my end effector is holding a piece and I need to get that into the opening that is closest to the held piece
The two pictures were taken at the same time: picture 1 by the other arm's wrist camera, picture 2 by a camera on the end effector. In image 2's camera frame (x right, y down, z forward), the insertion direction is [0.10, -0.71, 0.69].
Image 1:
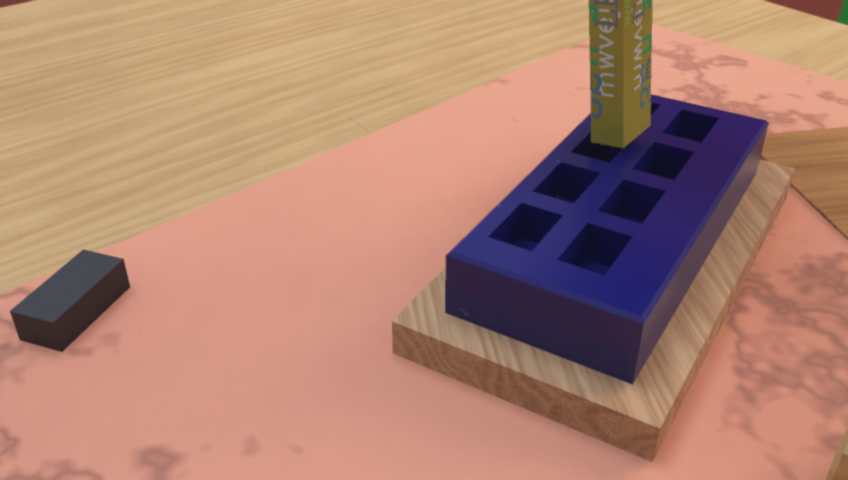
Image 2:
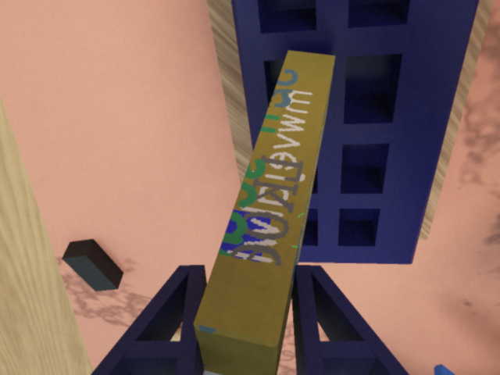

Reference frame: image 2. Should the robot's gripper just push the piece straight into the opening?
No. Tilt the piece's rear end 7.5 degrees right, pivoting on its tip. Roll it 6.6 degrees counterclockwise, as seen from its rear end. Move the piece 3.6 mm left and 4.0 mm away from the camera. Then slide it straight in.
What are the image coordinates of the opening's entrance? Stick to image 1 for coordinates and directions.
(602, 144)
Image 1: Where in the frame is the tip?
(621, 134)
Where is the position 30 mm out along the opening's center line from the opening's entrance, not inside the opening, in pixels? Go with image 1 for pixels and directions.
(615, 42)
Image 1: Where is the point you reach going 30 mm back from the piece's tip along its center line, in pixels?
(621, 30)
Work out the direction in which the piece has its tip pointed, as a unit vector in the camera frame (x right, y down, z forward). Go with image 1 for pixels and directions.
[0.12, 0.86, 0.50]
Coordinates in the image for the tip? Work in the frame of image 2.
(308, 85)
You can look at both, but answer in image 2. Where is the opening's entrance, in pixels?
(291, 94)
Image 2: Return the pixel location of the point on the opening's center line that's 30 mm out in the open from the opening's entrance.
(285, 186)
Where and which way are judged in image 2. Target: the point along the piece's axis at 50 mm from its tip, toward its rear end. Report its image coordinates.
(259, 276)
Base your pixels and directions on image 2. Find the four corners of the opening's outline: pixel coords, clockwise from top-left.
(263, 60), (316, 58), (317, 125), (270, 126)
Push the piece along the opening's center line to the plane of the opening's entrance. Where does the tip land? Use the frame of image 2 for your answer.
(308, 80)
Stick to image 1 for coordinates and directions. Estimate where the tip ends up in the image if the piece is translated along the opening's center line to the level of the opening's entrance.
(620, 142)
